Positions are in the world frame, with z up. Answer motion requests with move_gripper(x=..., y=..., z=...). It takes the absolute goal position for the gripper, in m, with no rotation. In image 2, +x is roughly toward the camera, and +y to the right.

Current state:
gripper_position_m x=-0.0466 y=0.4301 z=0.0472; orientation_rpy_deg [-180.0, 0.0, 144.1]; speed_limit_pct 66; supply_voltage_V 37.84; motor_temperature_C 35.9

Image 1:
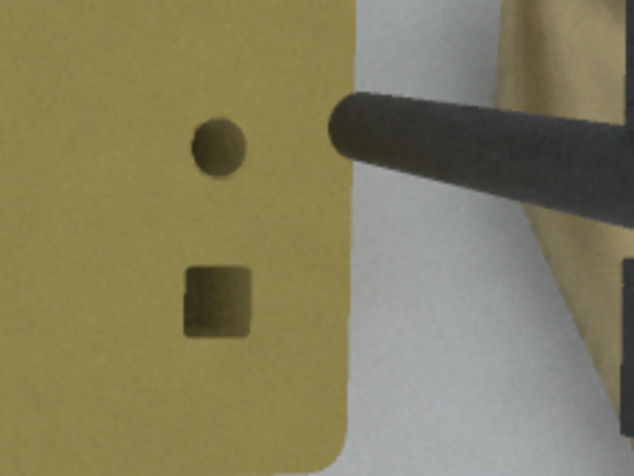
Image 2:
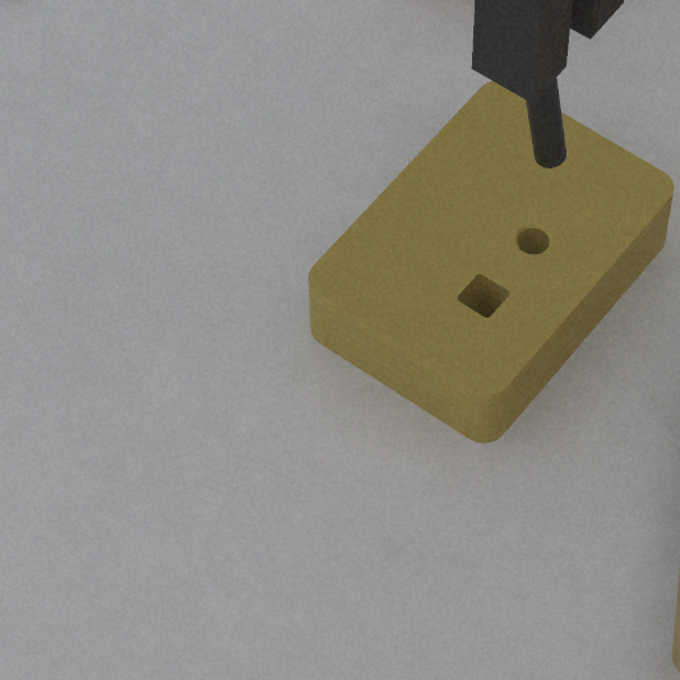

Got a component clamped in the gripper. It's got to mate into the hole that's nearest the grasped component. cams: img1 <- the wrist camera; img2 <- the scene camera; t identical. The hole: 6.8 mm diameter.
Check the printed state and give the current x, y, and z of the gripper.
x=-0.0466 y=0.4301 z=0.0472
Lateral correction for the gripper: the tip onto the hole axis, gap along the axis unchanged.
move_gripper(x=-0.0466, y=0.4281, z=0.0472)
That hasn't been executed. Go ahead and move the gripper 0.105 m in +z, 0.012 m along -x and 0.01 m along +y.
move_gripper(x=-0.0586, y=0.4401, z=0.1522)
